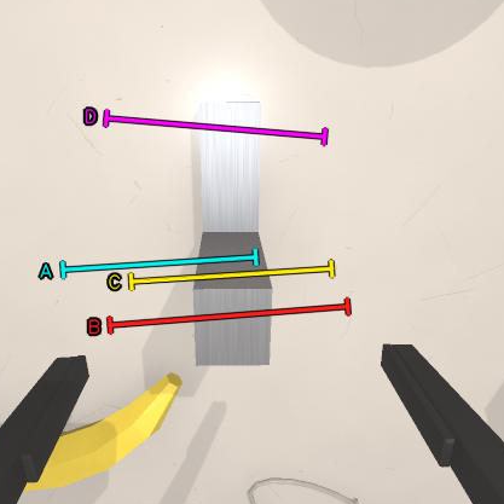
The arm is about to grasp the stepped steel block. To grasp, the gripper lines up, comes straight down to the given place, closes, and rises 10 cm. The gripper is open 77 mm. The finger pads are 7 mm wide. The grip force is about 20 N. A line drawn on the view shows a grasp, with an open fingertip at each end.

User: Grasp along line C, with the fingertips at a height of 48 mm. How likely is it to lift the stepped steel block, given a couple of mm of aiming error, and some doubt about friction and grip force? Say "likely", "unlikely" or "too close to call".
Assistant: likely
